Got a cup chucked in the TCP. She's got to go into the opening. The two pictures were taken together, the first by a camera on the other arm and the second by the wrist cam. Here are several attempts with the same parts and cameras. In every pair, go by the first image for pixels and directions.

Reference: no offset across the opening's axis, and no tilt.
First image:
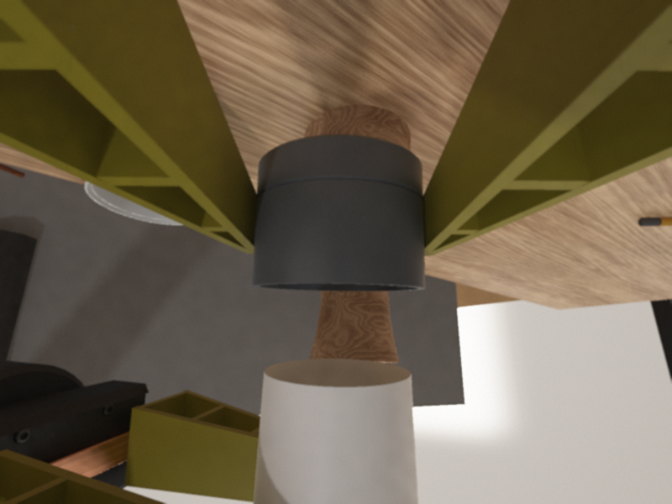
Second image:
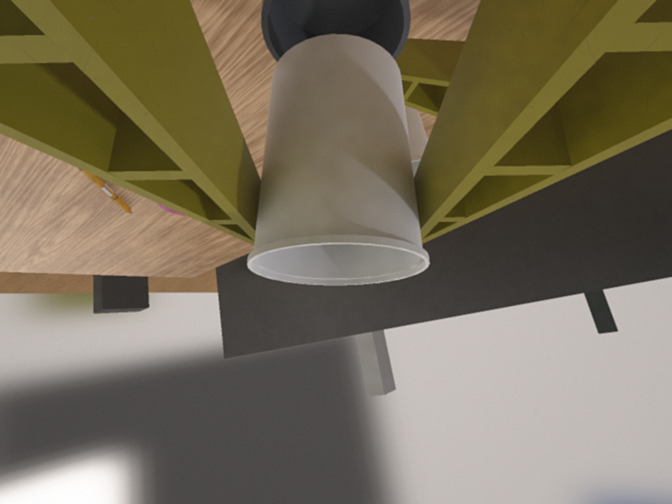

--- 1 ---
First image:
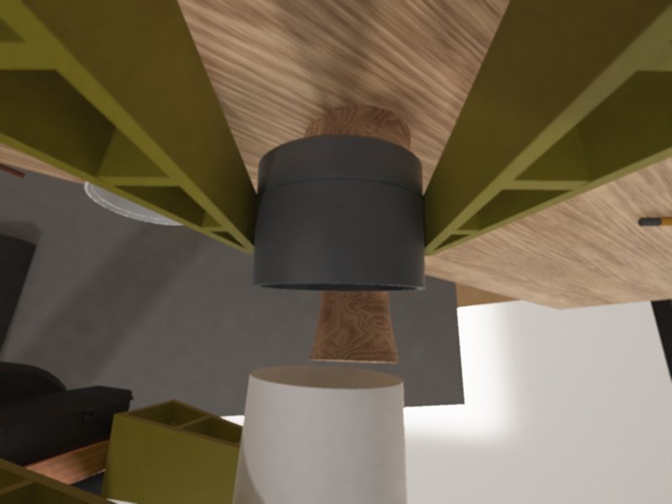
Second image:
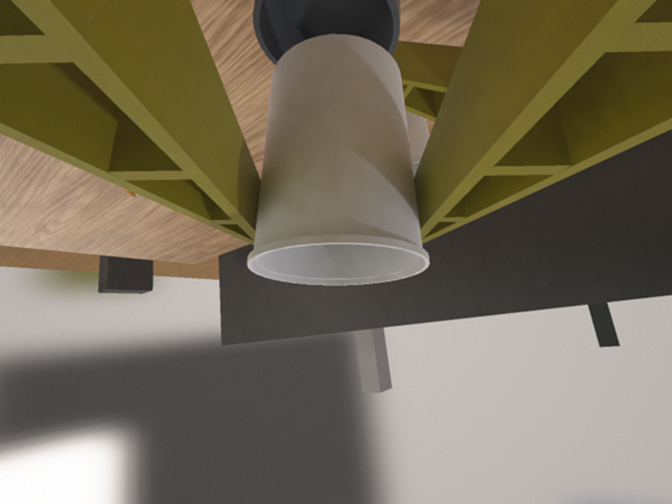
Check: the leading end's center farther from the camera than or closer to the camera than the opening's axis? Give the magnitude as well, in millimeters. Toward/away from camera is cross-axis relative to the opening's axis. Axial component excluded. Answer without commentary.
Closer, 5 mm
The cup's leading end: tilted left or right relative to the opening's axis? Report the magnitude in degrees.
Right, 1.9°
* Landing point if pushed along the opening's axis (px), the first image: (328, 287)

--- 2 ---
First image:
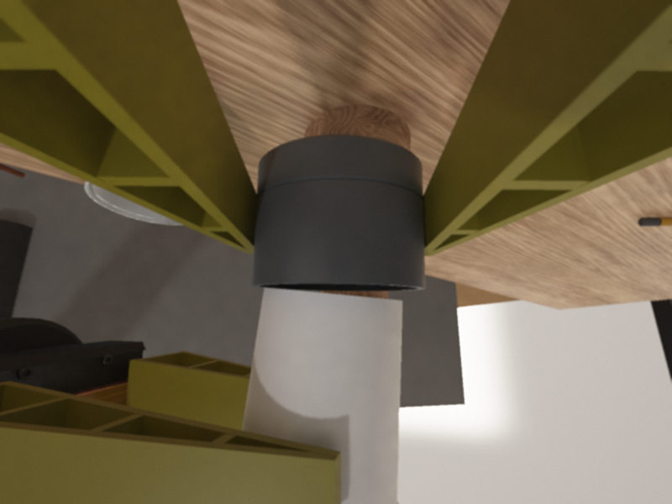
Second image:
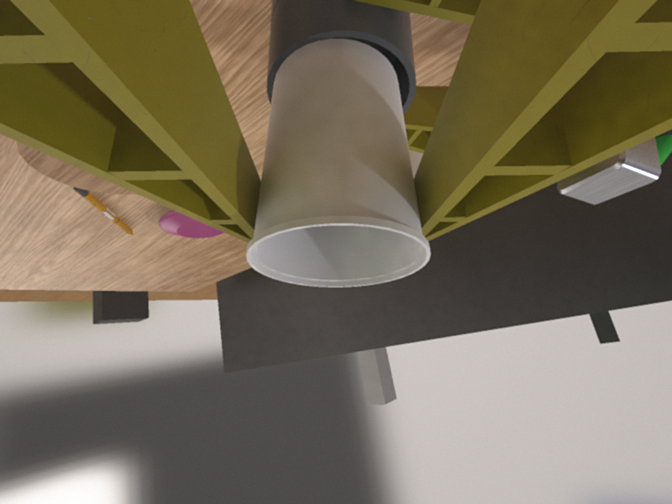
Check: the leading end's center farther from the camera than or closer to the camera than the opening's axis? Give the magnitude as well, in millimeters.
Farther, 3 mm
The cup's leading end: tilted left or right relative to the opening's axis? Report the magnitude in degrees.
Right, 4.4°
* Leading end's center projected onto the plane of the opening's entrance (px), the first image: (333, 288)
